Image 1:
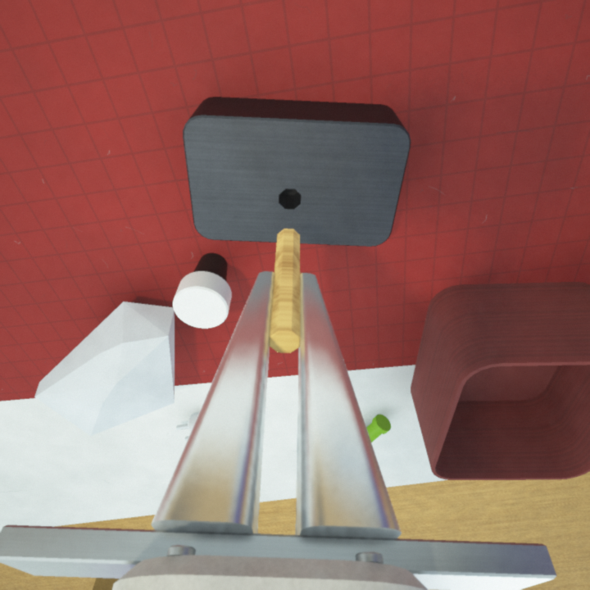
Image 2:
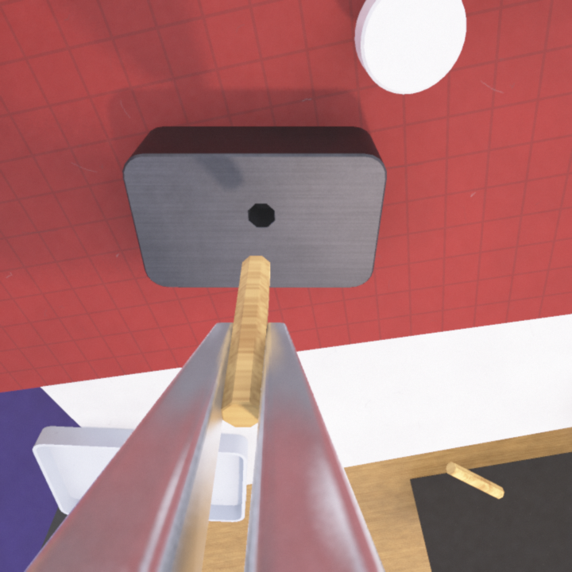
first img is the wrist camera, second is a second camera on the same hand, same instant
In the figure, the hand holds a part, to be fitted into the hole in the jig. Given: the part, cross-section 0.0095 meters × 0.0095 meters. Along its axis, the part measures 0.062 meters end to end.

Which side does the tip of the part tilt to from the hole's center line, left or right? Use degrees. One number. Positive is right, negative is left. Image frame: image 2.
0
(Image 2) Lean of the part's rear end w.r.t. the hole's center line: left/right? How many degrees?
0°
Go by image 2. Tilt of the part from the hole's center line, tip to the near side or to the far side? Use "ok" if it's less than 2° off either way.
ok
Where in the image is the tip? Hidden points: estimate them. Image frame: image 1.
(288, 238)
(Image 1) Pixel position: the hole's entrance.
(290, 199)
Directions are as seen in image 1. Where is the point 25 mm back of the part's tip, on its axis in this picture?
(287, 272)
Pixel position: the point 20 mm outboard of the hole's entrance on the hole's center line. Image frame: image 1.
(289, 218)
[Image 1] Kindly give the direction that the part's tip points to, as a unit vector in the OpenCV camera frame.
[0.02, -0.62, 0.79]
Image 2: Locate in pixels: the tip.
(256, 266)
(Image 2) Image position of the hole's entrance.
(261, 215)
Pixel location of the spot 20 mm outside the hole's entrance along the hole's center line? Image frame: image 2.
(259, 240)
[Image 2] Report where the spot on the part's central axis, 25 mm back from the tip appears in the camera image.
(251, 313)
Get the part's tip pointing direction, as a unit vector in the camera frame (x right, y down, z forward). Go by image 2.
[0.00, -0.60, 0.80]
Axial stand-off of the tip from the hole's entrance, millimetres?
37 mm
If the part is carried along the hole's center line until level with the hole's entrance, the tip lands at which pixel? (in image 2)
(261, 215)
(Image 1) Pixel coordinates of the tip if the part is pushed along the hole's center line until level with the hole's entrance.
(290, 199)
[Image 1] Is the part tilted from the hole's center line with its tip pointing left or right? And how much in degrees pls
0°
